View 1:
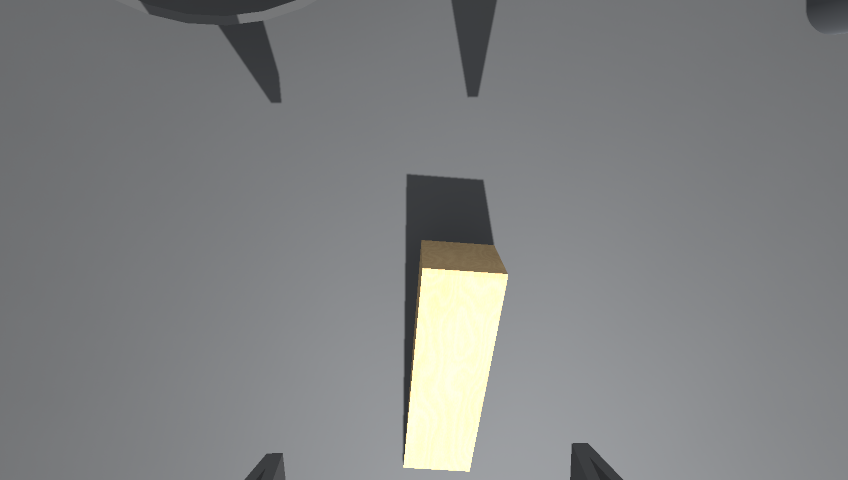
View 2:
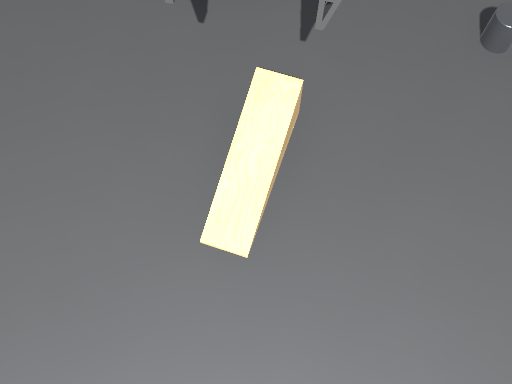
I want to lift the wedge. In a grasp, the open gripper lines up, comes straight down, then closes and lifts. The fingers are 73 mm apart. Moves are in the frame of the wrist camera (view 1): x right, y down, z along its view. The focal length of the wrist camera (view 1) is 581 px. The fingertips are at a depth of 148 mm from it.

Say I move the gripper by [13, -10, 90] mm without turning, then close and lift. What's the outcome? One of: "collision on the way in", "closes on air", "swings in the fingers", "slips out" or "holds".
closes on air

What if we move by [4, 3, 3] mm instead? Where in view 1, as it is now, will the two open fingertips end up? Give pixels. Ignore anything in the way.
[303, 479] and [584, 470]

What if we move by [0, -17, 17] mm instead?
[298, 388] and [556, 379]

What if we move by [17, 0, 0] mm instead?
[350, 471] and [636, 461]

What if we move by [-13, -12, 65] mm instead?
[292, 367] and [491, 361]

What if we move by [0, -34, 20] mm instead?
[301, 326] and [553, 318]
